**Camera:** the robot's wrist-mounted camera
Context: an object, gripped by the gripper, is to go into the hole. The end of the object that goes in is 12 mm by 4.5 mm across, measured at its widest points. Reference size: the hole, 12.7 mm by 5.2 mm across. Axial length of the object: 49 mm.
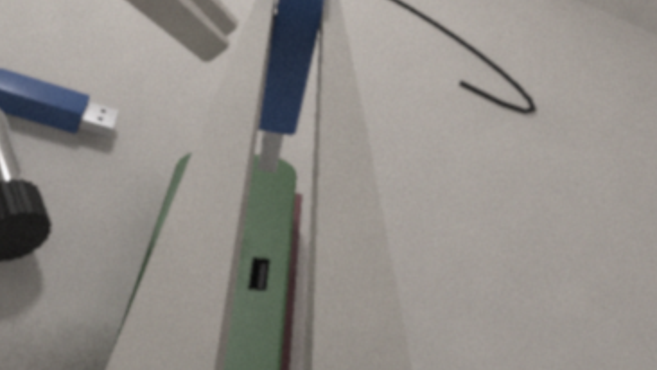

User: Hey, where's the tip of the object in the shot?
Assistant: [268, 156]
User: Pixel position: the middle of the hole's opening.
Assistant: [259, 273]
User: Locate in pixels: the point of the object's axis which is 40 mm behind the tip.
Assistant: [298, 12]
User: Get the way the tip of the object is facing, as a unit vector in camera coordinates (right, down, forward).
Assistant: [-0.19, 0.88, 0.44]
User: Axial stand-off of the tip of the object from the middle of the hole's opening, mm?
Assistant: 45.8 mm
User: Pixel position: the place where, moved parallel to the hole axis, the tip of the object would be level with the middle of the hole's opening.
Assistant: [256, 296]
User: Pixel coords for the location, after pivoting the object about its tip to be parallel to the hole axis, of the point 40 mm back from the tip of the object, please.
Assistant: [281, 8]
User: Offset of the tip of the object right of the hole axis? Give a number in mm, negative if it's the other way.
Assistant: -0.3
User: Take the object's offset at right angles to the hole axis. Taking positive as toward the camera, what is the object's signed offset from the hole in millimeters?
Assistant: +8.3 mm
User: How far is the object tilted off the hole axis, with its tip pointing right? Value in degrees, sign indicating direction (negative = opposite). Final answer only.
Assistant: -5
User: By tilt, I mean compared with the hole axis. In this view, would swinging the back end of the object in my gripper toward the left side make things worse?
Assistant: No
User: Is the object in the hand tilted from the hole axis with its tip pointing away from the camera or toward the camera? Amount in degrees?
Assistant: away, 2°
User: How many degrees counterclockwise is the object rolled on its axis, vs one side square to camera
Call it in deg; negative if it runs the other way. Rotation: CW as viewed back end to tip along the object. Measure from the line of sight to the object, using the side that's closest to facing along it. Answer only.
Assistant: 3
